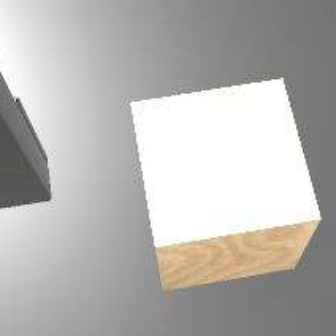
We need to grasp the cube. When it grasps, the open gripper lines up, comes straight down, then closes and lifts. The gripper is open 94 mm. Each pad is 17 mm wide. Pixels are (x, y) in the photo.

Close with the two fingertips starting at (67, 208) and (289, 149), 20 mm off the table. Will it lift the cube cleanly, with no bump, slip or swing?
Yes
